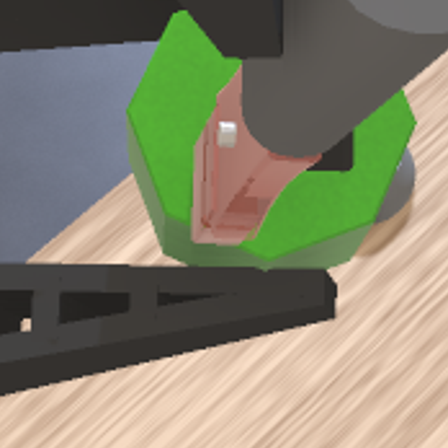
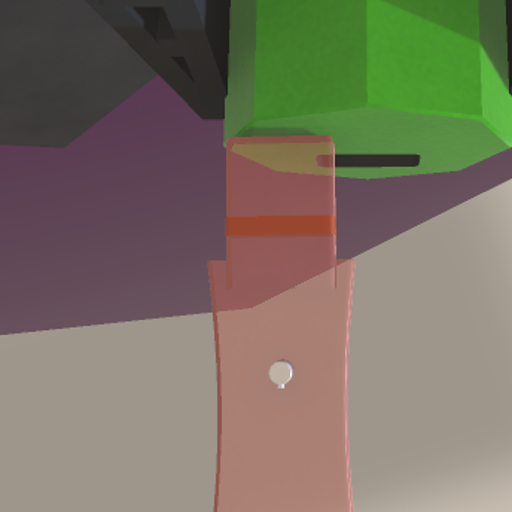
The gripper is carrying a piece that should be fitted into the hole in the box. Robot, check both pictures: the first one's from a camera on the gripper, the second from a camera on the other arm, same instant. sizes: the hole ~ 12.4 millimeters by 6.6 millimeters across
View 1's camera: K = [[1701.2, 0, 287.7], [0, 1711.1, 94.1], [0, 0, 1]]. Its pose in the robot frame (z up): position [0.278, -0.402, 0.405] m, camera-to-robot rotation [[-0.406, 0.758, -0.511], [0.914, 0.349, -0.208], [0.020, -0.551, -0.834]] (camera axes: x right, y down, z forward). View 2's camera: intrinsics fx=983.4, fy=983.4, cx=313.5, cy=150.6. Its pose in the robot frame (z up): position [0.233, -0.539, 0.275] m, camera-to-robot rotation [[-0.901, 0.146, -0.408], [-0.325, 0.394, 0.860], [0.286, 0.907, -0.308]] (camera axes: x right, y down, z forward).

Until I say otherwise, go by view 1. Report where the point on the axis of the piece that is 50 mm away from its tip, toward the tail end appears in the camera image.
(305, 58)

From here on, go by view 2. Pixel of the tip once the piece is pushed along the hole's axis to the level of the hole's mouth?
(281, 135)

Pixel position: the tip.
(281, 139)

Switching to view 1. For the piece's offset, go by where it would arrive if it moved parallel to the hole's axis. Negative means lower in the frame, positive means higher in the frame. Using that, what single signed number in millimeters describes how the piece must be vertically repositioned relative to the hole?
+9.2 mm

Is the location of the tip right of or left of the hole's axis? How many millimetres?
Left, 12.3 mm

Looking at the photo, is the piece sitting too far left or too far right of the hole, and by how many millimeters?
Too far left, 12.3 mm

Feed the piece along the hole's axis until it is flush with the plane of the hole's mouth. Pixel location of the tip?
(217, 195)

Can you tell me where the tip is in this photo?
(217, 194)

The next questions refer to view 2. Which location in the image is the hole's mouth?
(368, 160)

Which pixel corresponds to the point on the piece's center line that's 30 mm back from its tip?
(283, 421)

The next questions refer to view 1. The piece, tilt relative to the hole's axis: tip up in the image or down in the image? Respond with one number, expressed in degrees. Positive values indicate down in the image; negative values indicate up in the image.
1

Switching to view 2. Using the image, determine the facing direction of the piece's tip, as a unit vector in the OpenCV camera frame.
[-0.01, -0.99, 0.14]

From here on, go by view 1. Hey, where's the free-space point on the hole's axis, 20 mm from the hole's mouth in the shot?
(345, 66)

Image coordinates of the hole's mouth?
(326, 117)
